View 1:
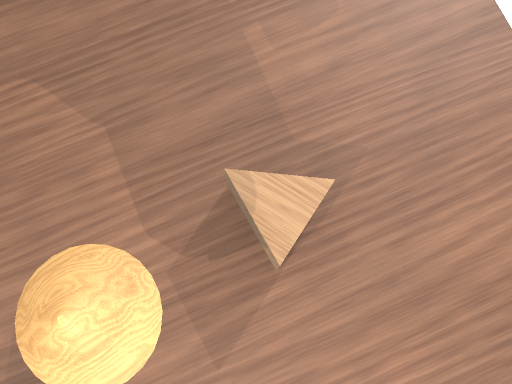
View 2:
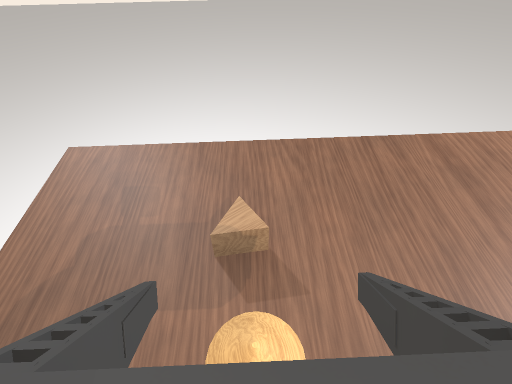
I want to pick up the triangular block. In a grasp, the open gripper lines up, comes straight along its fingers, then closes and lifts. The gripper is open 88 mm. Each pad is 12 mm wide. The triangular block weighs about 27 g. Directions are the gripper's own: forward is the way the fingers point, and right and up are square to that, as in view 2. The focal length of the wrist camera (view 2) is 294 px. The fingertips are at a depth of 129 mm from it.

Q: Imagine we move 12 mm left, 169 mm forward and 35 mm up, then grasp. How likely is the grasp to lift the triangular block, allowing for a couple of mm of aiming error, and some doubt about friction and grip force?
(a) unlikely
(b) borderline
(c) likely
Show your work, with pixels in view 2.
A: Open fingertips: (196, 185) and (284, 182)
Their height above the table: 50 mm
Way in: clear.
Between the pads: nothing. They close 11 mm to the side of it.
Answer: a
